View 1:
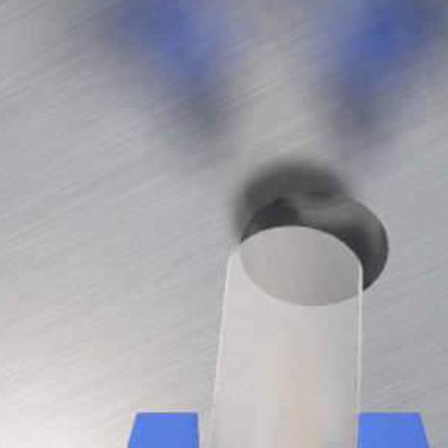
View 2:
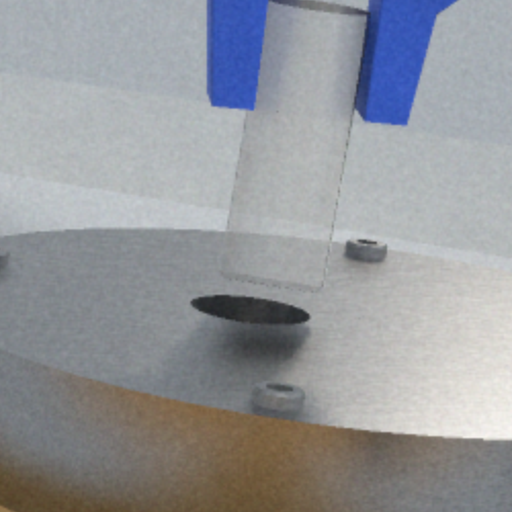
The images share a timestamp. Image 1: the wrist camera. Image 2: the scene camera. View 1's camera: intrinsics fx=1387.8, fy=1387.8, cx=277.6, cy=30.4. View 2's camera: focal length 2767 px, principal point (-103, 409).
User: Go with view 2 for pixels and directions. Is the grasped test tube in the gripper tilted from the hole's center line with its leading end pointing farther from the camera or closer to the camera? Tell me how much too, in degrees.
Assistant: Closer, 12 degrees
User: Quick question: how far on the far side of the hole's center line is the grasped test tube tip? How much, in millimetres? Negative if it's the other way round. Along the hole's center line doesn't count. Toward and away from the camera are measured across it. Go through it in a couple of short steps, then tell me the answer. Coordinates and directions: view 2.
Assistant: View 2: leading end at (270, 285), hole at (250, 309)
View 1: leading end at (295, 264), hole at (314, 250)
Let g be the gap along the axis, d the offset away from view 2's camera, and s the offset to the right in view 2
s ≈ 2.4 mm
In view 2 it looks 3.9 mm out along the axis: 0.98 g + 0.22 d = 3.9
In view 1 it looks 1.6 mm out along the axis: 0.65 g + 0.75 d - 0.11 s = 1.6
Solving: g = 4.2 mm, d = -1.2 mm
Answer: -1.2
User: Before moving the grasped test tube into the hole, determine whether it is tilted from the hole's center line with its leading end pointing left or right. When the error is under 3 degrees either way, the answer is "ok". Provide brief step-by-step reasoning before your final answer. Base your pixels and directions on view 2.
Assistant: Leading end at (270, 285)
30 mm back along its center line: (305, 83)
If it were straight, that would be at (296, 83)
The difference has a component of 8.3 px right
At about 6.94 px/mm, that's 8.3 / 6.94 = 1.2 mm
Its back end leans asin(1.2 / 30) = 2° that way, so its leading end points left
Answer: ok
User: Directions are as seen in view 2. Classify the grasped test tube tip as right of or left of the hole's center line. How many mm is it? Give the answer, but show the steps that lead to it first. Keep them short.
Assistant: Leading end at (270, 285), hole at (250, 309)
Gap along the axis ≈ 4.3 mm
Pushed straight in, it lands at (266, 313)
Its miss has a component of 16.6 px right
Scale that way ≈ 6.82 px/mm
Offset = 16.6 / 6.82 = 2.4 mm
Answer: Right, 2.4 mm
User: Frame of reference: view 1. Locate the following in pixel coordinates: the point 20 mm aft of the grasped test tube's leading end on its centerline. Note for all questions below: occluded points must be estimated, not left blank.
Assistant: (285, 417)
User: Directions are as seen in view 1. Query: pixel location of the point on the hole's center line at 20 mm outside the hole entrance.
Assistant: (318, 373)
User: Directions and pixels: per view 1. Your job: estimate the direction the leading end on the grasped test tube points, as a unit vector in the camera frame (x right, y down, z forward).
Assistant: [0.06, -0.68, 0.73]
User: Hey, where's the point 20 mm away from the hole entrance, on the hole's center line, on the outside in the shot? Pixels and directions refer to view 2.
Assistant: (267, 177)
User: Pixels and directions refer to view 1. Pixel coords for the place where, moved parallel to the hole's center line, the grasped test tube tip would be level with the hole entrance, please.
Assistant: (294, 241)
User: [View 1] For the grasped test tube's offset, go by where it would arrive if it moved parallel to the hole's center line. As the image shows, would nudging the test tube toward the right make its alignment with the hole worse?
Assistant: No
